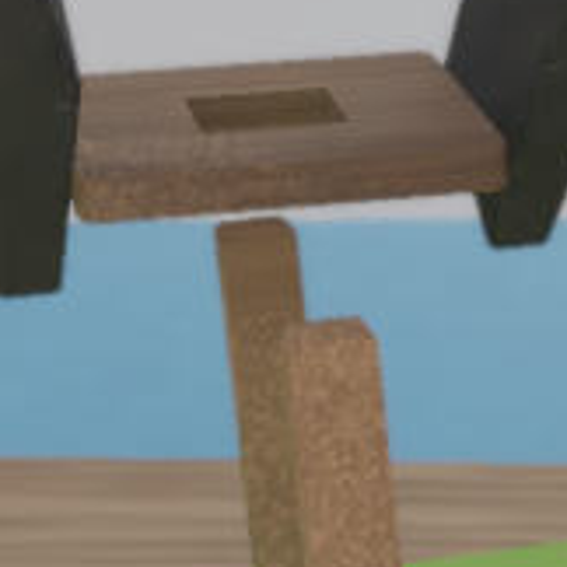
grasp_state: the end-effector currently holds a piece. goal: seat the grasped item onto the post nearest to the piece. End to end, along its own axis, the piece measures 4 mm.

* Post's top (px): [253, 222]
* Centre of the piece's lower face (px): [268, 154]
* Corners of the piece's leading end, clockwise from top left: [42, 120], [432, 91], [511, 191], [78, 227]
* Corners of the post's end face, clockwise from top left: [220, 221], [279, 214], [287, 224], [227, 231]
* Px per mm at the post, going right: 11.1
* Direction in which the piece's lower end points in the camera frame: [0.00, 0.93, 0.36]
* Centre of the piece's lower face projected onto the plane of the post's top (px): [276, 226]
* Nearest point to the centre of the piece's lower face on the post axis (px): [245, 151]
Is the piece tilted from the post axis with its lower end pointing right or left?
Left
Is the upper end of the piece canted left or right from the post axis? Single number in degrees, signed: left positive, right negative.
-3
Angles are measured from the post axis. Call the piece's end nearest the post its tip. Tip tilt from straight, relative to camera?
6° away from the camera.
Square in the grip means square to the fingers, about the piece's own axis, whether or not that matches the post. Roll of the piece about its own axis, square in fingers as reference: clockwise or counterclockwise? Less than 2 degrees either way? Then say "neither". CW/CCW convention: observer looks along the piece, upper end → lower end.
Clockwise
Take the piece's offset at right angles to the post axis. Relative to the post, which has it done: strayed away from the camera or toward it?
toward
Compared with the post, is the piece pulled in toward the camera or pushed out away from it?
Pulled in
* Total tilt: 6 degrees
